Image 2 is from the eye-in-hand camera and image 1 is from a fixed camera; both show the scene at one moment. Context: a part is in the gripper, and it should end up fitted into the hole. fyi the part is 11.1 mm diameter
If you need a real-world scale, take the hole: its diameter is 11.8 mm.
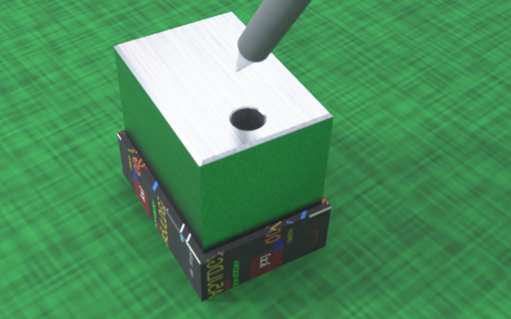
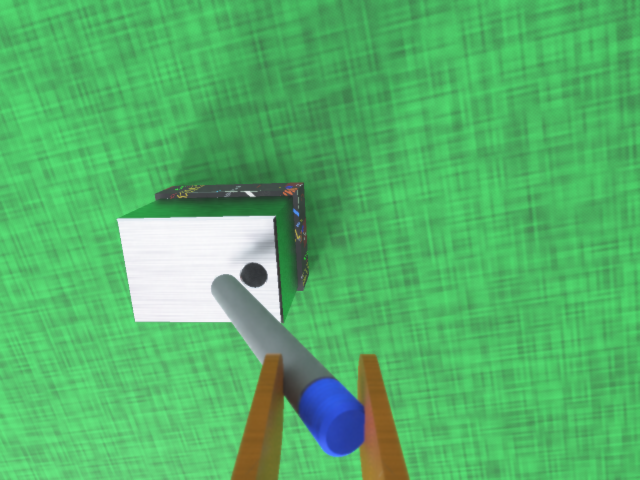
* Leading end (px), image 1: (236,70)
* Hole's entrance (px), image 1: (247,118)
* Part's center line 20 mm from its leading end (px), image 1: (256,43)
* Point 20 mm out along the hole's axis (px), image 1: (249,70)
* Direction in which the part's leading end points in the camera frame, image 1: [-0.33, 0.33, 0.88]
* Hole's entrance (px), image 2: (253,275)
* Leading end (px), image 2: (215,276)
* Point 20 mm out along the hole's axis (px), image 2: (241,293)
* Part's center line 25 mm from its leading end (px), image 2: (229,293)
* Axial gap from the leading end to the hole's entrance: 9 mm
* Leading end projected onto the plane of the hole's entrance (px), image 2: (222,269)
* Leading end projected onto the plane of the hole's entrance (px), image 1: (236,92)

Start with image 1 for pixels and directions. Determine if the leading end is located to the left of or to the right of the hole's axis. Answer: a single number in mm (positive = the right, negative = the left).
-4

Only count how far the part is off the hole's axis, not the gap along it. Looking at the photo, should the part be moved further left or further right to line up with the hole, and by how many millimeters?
Further right, 4 mm

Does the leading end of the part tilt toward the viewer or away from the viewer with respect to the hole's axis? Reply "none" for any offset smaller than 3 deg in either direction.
Away

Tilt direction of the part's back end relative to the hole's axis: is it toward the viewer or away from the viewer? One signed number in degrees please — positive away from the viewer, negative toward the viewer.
-25

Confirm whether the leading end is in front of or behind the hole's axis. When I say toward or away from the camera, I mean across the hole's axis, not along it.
Behind

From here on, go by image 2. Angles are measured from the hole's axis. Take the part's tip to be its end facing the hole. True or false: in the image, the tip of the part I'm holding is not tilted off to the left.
False

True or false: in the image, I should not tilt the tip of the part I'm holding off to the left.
True
